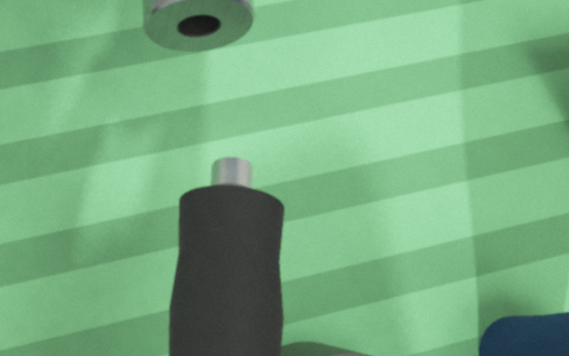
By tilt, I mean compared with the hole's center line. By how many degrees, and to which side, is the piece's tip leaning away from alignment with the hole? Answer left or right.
7 degrees, right
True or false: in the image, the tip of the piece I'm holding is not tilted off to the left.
True
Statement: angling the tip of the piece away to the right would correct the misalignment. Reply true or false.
false
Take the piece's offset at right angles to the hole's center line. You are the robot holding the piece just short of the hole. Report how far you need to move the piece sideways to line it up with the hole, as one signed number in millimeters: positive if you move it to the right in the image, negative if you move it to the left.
-2.9 mm
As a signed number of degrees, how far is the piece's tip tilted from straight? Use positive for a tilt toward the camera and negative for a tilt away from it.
-8°
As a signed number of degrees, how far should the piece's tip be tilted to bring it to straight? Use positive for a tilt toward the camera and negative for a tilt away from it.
+8°
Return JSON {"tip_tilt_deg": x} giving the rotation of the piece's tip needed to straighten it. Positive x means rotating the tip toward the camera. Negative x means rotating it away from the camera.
{"tip_tilt_deg": 8}
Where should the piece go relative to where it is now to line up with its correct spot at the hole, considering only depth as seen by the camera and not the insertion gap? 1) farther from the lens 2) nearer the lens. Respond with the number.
2
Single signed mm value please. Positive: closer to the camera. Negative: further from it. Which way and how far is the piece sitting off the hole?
-2.5
